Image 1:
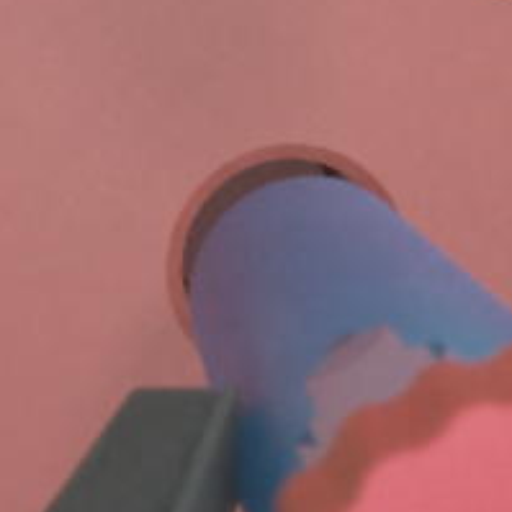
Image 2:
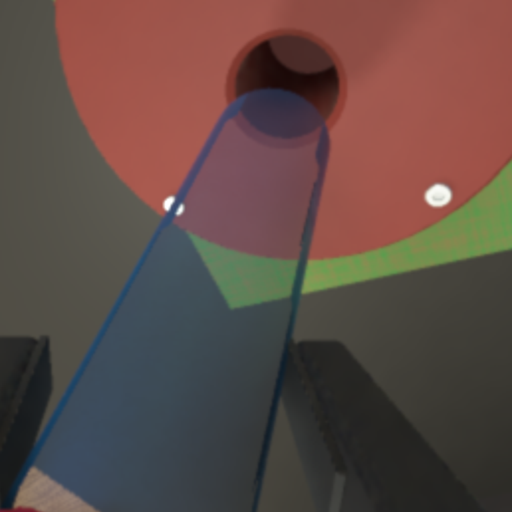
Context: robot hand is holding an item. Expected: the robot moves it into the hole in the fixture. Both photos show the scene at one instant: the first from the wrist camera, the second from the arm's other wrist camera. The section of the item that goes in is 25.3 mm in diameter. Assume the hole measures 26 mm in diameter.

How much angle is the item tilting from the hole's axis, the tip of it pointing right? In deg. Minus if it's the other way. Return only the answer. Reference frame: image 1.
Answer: 1
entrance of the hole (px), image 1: (289, 264)
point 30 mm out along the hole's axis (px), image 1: (323, 305)
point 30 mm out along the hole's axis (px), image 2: (261, 148)
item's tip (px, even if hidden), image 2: (270, 145)
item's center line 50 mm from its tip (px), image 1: (378, 403)
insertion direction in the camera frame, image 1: [-0.29, 0.02, 0.96]
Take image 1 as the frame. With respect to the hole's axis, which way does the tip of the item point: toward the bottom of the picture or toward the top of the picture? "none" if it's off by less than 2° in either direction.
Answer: none
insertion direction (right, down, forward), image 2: [0.30, -0.65, 0.70]
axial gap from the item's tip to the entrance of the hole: 0.0262 m
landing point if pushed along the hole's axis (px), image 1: (278, 256)
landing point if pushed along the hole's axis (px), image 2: (289, 97)
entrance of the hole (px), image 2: (284, 92)
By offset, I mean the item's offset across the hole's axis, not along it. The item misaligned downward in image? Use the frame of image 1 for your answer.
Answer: No
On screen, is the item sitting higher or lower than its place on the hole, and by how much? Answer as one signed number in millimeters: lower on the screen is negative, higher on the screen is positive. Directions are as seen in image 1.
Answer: +1.1 mm
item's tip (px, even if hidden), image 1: (306, 290)
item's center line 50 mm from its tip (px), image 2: (218, 284)
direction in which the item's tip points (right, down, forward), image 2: [0.29, -0.64, 0.72]
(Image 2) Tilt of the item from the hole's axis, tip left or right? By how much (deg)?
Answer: 0°
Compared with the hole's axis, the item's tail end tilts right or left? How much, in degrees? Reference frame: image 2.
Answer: 0°
